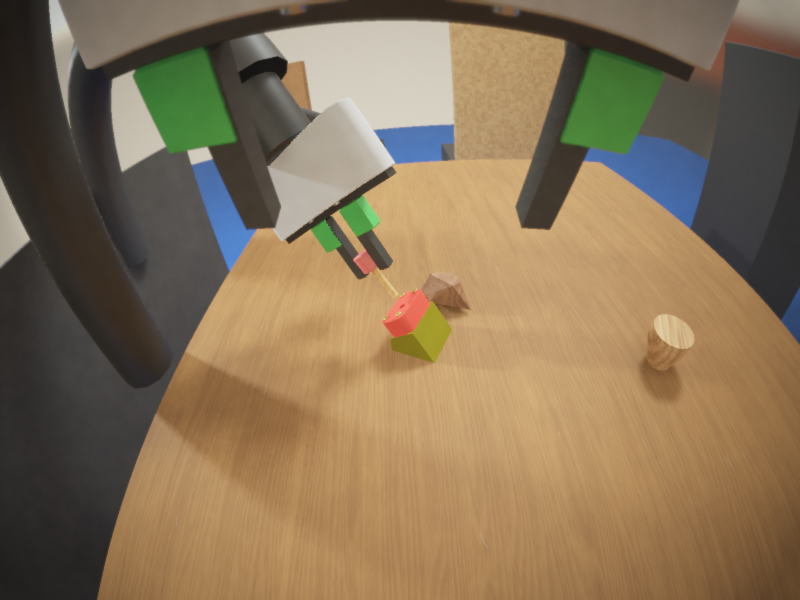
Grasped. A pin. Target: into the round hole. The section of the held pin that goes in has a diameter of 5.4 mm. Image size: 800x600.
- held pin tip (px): (395, 295)
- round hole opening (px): (402, 306)
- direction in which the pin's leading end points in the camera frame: [0.61, 0.74, 0.29]
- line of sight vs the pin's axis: 74°
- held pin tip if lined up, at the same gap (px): (394, 296)
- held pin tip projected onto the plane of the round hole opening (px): (403, 305)
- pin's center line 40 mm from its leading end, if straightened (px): (368, 258)
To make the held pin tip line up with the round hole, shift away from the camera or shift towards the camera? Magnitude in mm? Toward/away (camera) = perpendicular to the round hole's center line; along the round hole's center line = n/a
Hard to tell from this view: somewhere between 2.0 mm towards and 9.0 mm away. I'd look again from closer, or from another side.
